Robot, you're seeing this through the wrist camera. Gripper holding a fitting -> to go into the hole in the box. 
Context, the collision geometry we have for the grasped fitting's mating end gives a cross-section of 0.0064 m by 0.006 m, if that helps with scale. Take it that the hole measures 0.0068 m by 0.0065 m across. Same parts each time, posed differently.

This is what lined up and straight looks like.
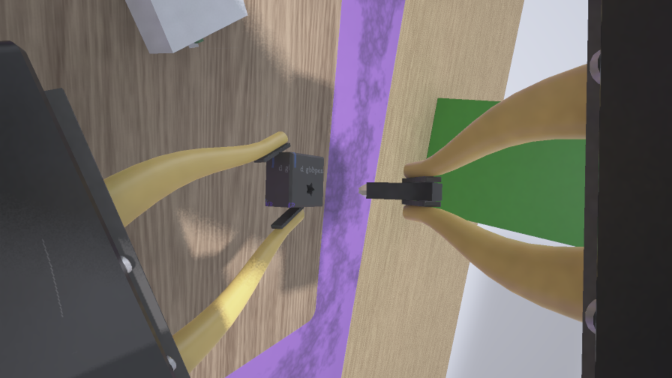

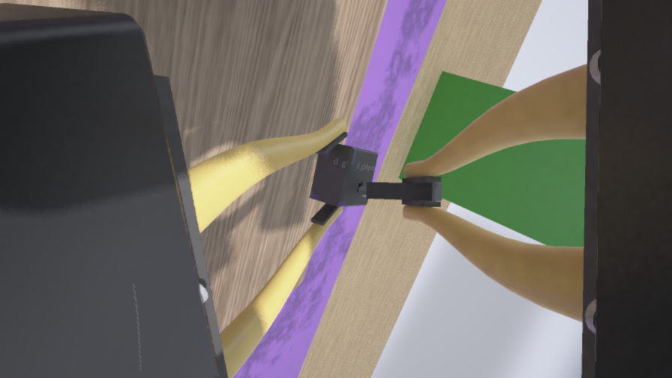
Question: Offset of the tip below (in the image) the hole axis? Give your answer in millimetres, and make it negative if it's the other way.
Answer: 1.1
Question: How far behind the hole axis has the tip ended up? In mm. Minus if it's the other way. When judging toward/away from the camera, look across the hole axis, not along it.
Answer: -0.6

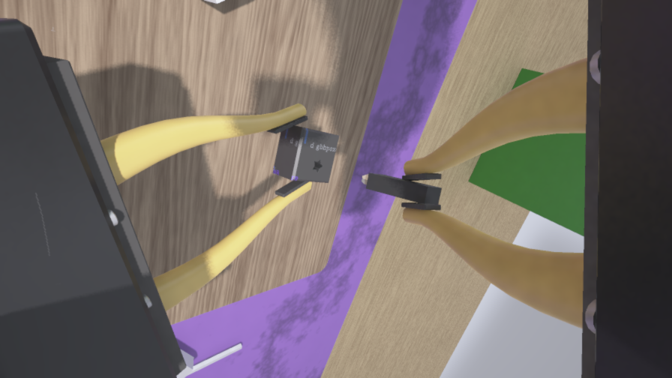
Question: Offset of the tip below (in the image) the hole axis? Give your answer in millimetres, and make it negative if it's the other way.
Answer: -1.0
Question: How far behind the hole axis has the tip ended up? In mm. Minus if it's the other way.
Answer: 1.2
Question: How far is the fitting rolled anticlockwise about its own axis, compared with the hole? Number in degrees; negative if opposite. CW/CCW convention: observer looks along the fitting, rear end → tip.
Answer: 0

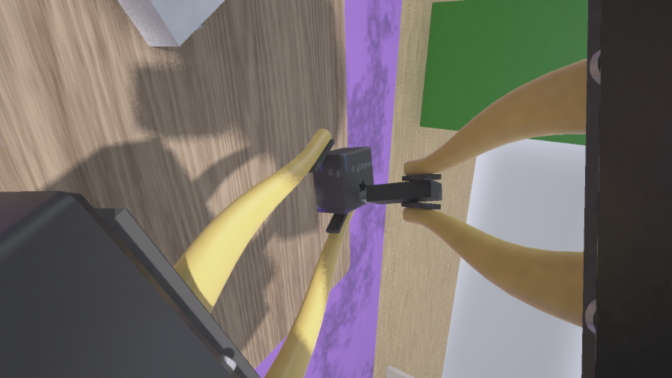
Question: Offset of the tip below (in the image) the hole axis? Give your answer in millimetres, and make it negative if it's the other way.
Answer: 4.0
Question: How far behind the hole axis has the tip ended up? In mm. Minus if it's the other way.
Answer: -2.2

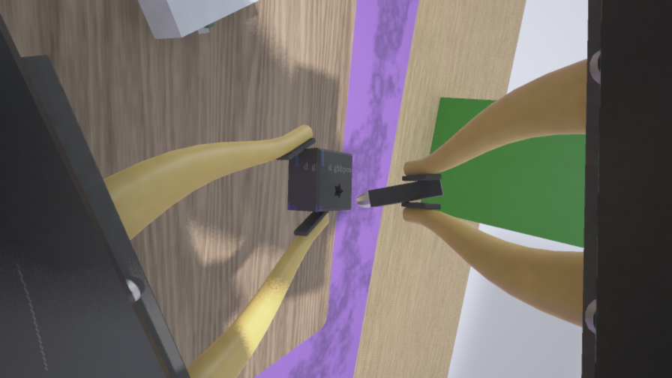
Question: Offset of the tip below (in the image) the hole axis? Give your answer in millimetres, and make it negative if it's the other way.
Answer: 4.3
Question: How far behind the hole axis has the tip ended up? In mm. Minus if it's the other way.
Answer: 3.7

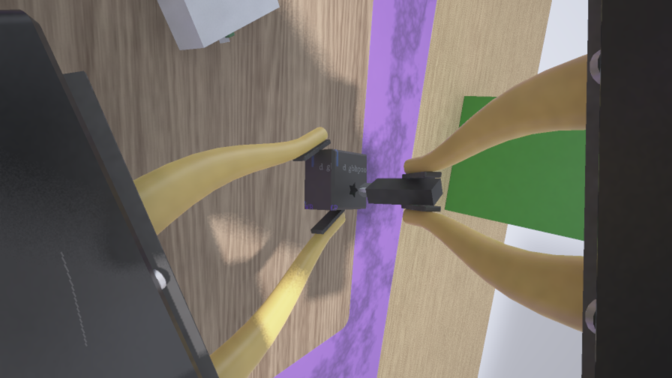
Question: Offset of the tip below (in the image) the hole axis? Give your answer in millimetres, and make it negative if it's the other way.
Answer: 0.1
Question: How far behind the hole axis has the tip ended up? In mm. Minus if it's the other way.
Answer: 1.8

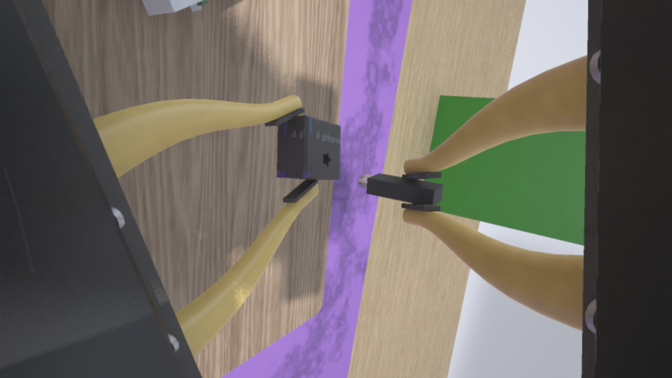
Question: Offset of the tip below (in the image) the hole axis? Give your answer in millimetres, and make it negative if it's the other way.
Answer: 9.6
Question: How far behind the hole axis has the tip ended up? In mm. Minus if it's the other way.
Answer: 7.6
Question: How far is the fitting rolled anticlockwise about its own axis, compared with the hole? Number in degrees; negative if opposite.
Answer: 13

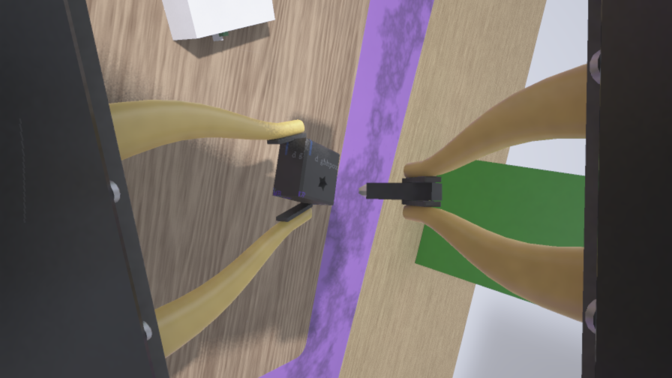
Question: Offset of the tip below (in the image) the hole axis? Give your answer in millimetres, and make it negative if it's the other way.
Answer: 3.2
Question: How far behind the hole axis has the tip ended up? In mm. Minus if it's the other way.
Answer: 6.7
